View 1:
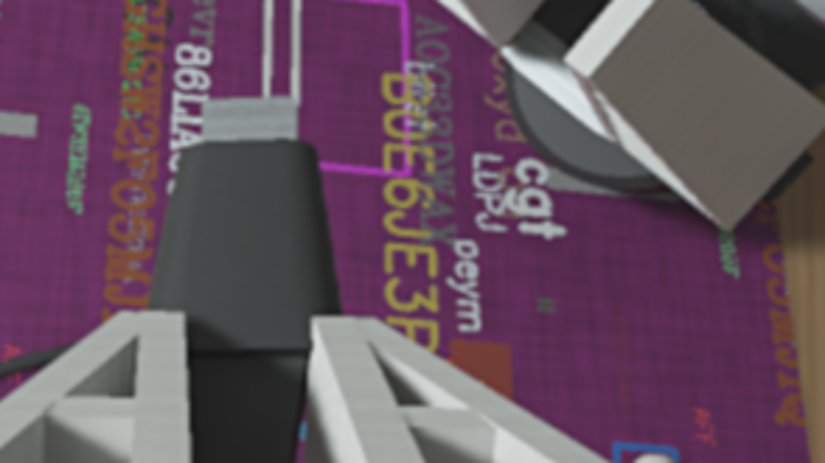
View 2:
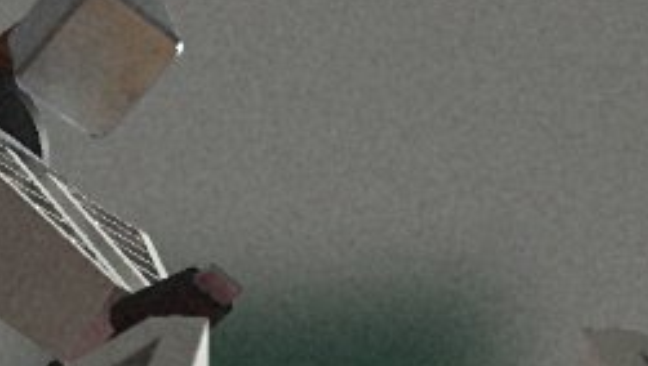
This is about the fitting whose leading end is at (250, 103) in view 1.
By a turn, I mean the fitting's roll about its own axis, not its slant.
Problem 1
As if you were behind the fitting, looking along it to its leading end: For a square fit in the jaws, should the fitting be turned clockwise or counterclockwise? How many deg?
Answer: clockwise, 9°
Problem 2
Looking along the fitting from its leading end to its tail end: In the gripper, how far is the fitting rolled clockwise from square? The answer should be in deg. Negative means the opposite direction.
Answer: 9
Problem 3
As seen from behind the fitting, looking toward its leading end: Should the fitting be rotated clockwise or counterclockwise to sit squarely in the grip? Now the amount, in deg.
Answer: clockwise, 9°
